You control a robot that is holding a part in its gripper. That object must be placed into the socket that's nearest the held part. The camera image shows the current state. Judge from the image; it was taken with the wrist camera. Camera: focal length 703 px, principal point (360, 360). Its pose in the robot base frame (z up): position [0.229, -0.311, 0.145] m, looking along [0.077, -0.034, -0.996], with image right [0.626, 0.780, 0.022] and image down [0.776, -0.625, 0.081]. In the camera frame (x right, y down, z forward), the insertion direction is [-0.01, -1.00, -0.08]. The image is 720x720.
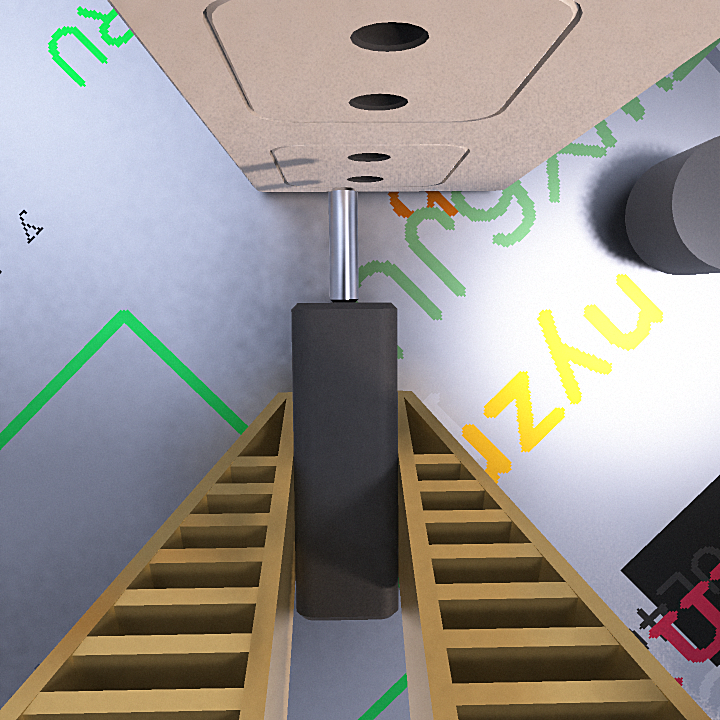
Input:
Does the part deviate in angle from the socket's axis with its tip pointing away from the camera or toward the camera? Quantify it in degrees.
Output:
0.0 degrees
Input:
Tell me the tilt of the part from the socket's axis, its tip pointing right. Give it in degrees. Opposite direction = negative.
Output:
0.0
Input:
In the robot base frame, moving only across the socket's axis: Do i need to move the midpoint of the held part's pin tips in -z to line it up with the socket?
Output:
Yes
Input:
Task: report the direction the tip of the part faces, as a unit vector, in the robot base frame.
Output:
[-0.79, 0.62, 0.00]
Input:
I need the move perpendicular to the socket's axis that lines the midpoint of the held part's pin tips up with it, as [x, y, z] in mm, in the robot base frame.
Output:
[2.5, 3.1, -1.5]
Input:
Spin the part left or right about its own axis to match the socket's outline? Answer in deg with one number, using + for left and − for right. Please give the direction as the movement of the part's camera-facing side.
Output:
0.0
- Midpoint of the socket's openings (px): (367, 169)
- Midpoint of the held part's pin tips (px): (343, 198)
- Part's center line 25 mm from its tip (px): (344, 350)
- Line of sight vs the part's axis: 81.7 degrees
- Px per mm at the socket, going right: 6.1
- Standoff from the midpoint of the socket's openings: 0.0049 m
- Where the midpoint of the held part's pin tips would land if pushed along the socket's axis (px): (342, 167)
